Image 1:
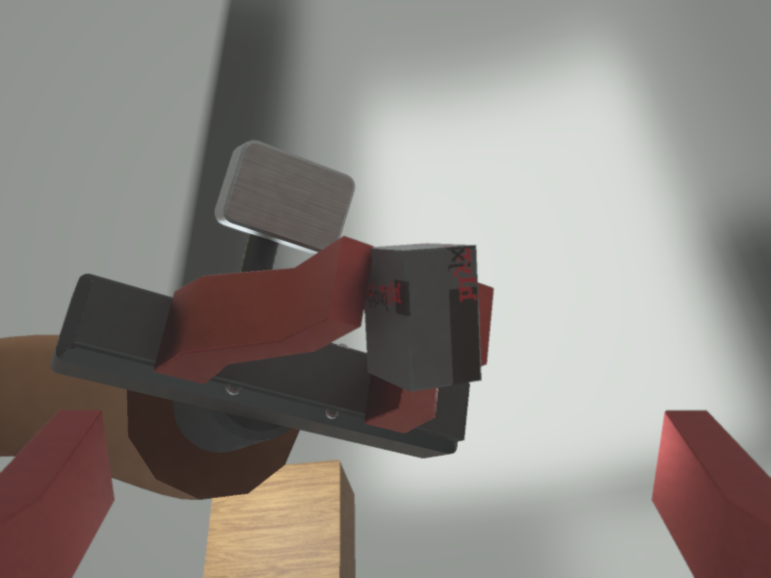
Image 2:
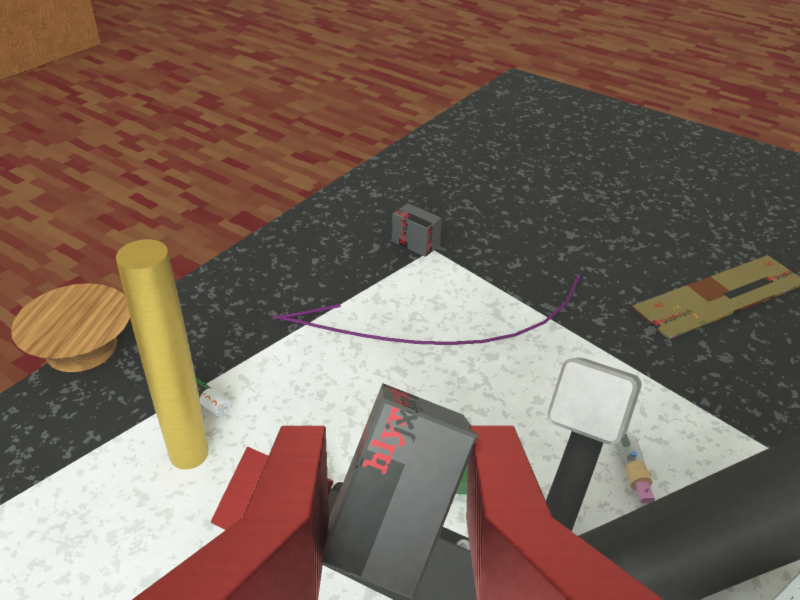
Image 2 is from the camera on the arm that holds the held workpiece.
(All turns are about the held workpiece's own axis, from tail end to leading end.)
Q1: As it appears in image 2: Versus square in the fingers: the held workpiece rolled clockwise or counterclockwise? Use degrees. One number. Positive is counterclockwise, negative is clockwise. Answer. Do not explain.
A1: -22
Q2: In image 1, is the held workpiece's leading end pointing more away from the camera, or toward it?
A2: Toward
